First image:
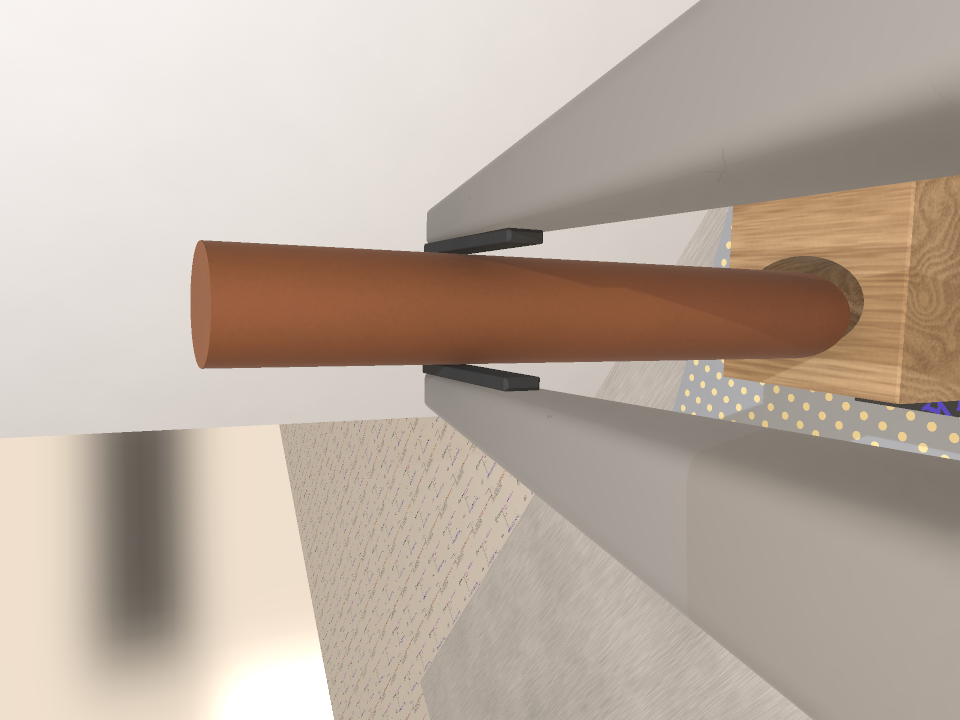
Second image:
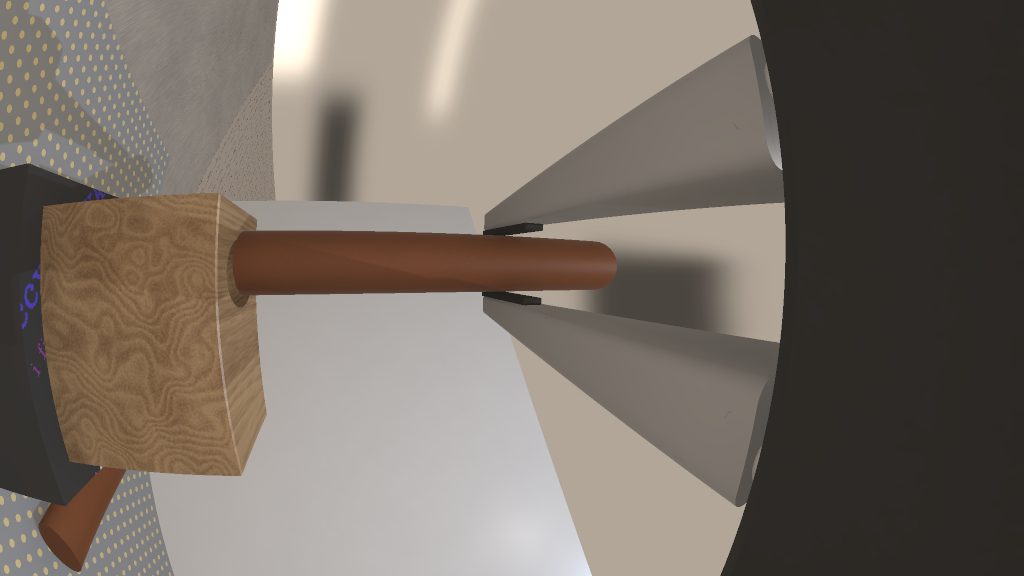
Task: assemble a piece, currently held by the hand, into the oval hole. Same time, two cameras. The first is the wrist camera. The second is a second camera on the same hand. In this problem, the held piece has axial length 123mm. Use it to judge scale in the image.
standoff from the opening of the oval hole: 1 mm
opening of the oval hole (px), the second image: (241, 272)
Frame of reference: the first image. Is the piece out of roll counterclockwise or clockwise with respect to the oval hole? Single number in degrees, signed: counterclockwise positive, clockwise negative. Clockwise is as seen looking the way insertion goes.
1.5
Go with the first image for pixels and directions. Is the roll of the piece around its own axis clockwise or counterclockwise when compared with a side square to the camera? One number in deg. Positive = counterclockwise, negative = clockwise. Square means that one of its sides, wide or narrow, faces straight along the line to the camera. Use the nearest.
0.0
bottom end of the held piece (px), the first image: (789, 315)
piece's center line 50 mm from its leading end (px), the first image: (602, 311)
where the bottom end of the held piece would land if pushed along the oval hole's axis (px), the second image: (242, 263)
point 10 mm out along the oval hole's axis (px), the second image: (271, 272)
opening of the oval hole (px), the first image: (798, 302)
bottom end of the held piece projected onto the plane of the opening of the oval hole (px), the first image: (792, 315)
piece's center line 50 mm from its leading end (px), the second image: (402, 262)
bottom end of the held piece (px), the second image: (245, 263)
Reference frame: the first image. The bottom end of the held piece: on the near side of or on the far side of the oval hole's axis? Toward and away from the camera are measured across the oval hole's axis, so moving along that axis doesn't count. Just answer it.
far side
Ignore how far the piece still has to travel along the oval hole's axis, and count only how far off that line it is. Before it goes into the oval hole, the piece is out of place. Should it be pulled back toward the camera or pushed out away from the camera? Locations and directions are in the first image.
Pulled back
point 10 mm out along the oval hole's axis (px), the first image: (765, 301)
